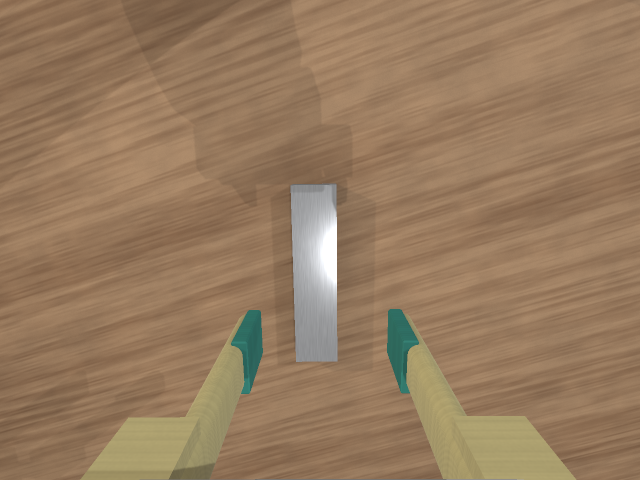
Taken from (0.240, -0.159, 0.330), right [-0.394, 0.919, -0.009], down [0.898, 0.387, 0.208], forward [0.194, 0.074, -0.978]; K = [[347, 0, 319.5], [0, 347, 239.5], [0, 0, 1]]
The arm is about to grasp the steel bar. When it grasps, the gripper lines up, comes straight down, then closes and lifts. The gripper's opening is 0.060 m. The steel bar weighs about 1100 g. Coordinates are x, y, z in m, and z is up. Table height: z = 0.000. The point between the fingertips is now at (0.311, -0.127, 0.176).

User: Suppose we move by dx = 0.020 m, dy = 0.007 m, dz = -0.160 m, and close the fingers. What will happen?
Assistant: It's held firmly, and lifts cleanly.

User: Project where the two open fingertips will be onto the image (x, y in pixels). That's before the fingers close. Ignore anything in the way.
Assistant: (290, 273) and (354, 272)

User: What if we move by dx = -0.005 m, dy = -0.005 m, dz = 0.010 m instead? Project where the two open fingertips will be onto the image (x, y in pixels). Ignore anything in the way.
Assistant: (251, 329) and (385, 328)

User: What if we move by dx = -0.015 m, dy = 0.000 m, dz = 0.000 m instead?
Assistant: (273, 304) and (401, 303)

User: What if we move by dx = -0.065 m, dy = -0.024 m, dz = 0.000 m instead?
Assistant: (263, 187) and (400, 185)

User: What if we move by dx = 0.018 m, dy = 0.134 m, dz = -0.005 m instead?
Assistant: (486, 448) and (600, 448)
